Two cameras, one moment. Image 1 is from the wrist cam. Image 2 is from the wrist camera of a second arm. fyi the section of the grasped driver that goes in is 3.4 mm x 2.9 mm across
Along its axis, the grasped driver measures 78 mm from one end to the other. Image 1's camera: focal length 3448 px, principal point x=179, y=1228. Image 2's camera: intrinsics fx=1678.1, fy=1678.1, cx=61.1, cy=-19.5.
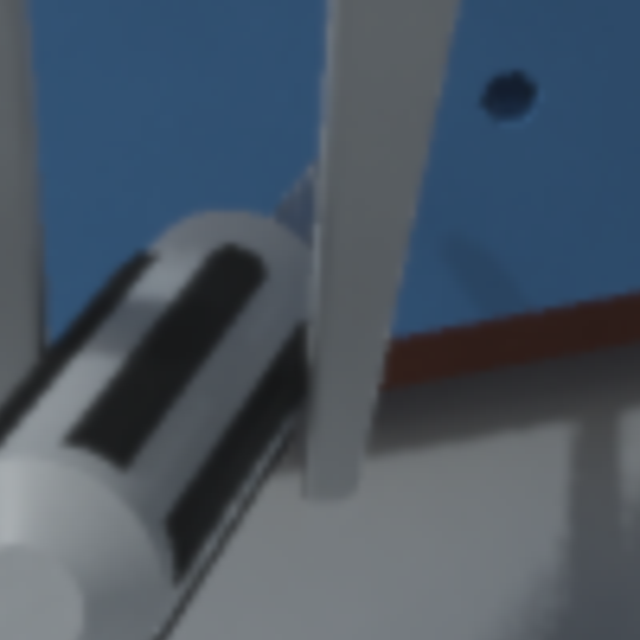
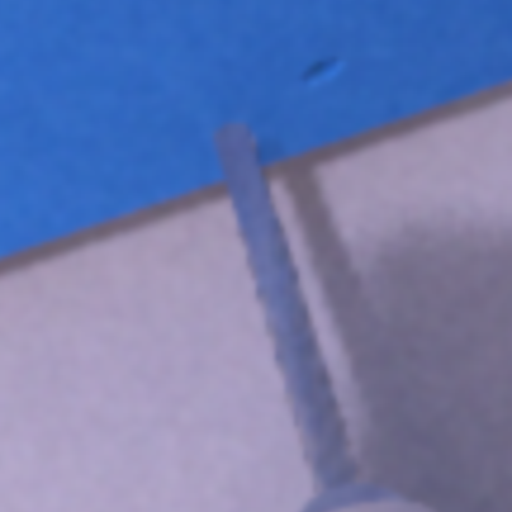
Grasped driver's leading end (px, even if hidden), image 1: x=362, y=140
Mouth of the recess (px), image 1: x=510, y=98
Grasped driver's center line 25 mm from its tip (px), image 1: x=277, y=257
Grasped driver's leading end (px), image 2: x=231, y=132
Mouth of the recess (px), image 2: x=320, y=72
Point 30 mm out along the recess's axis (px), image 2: x=498, y=396
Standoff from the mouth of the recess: 2.8 mm
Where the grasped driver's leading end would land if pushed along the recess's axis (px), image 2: x=217, y=104
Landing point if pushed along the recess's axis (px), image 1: x=361, y=121

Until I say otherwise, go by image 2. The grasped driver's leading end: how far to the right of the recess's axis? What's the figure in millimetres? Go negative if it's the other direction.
-8.8

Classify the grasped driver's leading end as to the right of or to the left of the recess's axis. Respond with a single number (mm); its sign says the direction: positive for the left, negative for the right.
8.8

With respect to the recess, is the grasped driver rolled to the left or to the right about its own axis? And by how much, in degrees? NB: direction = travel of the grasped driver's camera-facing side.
Hard to tell from this view: probably between 12.0 degrees left and 18.0 degrees right. A closer look or another angle would help.

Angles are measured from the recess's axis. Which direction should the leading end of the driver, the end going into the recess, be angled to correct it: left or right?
left

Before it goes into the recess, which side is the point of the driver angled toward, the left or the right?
It's angled toward the right.

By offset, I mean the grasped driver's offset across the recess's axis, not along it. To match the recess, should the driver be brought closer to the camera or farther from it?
Farther

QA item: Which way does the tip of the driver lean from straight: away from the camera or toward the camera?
The tip leans 14.7° away from the camera.

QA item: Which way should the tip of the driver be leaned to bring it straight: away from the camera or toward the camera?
The tip should be leaned 14.7° toward the camera.

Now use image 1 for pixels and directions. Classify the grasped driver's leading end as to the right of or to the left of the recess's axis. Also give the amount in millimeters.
9.5 mm left

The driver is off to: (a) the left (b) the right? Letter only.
a
